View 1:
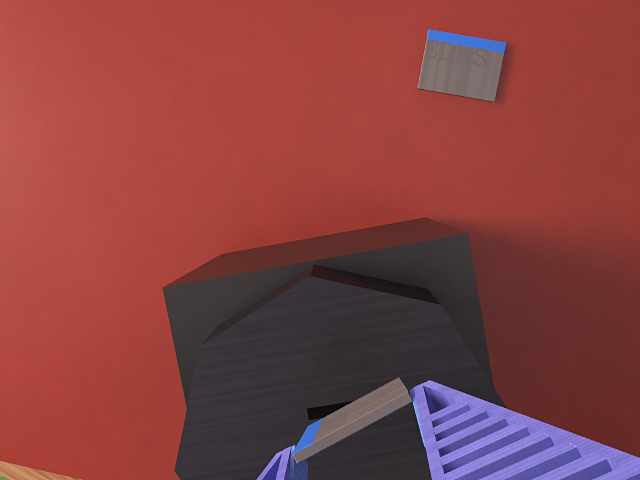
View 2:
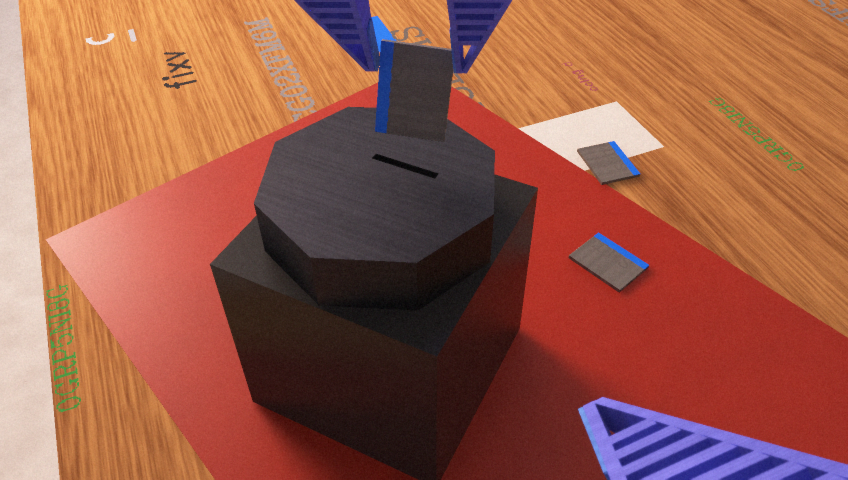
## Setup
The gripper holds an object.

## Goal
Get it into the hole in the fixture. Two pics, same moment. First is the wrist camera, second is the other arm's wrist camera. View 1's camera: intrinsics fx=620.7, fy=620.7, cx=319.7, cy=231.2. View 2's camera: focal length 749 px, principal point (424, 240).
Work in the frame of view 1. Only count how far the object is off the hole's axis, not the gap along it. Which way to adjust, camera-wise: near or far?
Far.
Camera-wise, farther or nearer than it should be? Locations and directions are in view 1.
Nearer
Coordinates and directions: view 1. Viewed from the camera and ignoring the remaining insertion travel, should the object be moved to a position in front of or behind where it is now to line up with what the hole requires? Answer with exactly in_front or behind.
behind
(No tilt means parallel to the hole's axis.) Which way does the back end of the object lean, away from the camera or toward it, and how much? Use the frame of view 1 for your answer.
Toward the camera, 13 degrees.
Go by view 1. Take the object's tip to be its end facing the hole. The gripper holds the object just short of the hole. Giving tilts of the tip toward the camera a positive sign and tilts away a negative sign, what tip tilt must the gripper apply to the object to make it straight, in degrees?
+13°
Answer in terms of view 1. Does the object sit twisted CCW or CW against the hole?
It sits twisted 18° CCW.
